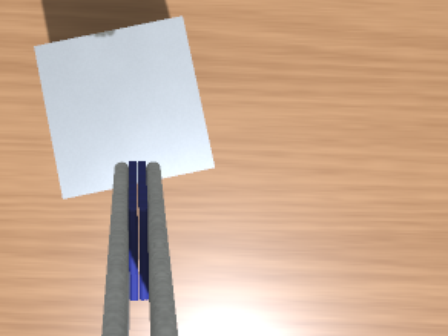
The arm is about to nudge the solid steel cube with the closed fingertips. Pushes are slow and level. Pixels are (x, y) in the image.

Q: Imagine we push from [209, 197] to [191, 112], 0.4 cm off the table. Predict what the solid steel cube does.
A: It slides, and turns counterclockwise by about 25° (seen from above).

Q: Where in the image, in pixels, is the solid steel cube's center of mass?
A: [125, 97]

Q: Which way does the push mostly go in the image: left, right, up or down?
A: up
